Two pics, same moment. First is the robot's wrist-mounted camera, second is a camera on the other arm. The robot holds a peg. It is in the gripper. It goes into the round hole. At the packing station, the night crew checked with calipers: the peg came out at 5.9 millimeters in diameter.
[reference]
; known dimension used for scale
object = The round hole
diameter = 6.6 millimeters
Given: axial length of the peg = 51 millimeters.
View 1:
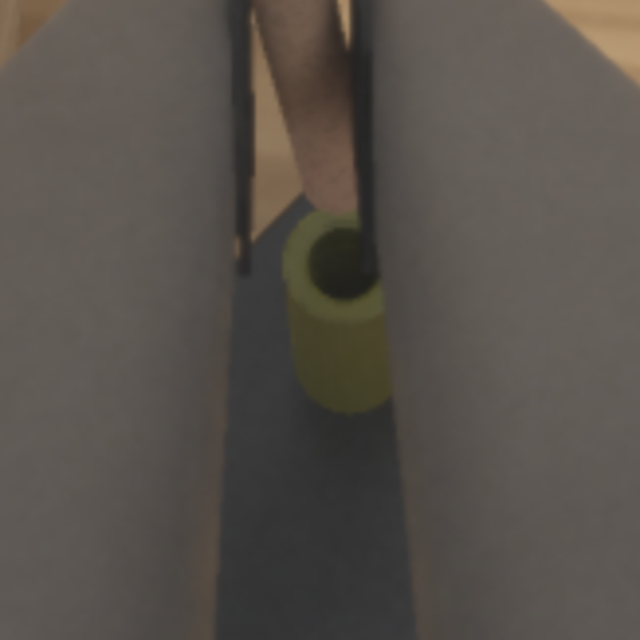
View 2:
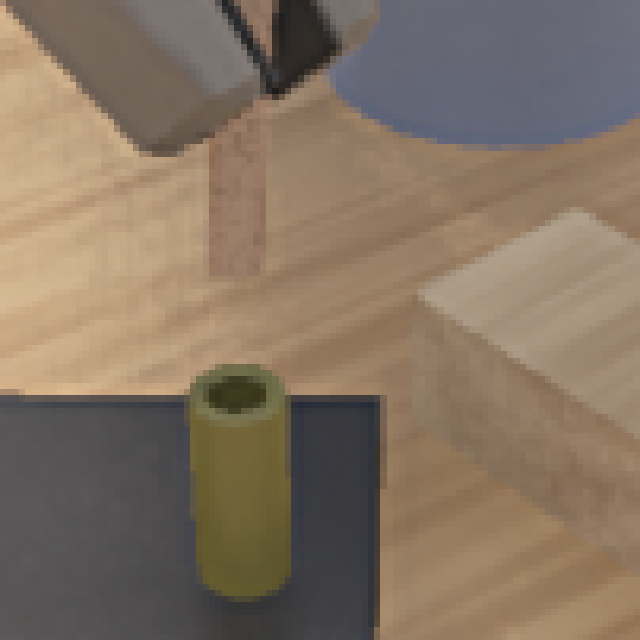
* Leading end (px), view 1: [338, 178]
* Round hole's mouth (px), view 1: [344, 261]
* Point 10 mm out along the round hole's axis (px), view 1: [342, 218]
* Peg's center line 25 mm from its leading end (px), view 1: [304, 40]
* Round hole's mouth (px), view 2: [236, 390]
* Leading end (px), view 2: [235, 265]
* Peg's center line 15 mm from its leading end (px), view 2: [239, 137]
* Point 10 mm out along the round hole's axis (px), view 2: [233, 316]
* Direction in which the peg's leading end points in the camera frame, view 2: [-0.01, 0.77, 0.64]
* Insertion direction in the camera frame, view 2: [0.05, 0.74, 0.67]
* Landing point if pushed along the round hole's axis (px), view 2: [241, 393]
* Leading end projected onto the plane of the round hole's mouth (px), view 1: [343, 254]
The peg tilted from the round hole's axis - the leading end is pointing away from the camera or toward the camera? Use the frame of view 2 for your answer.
Toward
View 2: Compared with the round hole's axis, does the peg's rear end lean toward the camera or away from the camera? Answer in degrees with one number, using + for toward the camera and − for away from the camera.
-2
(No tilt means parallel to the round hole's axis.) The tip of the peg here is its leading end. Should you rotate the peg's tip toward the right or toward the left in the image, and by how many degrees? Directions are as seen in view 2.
Toward the right, 4°
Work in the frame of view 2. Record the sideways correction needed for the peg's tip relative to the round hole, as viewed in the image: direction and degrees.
Right, 4°
